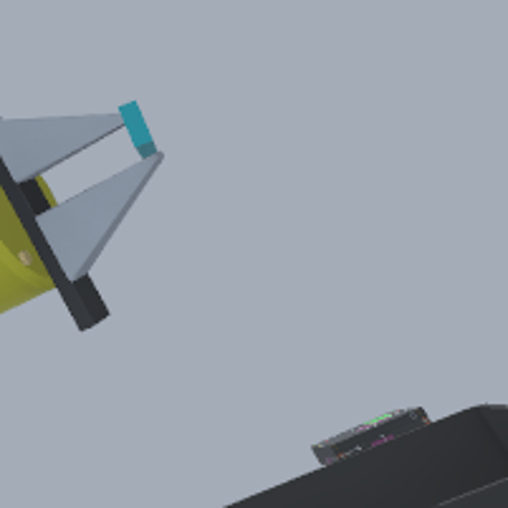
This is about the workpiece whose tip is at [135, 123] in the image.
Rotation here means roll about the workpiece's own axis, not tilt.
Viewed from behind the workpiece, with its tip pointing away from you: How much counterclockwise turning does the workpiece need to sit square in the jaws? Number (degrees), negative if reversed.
-6.8
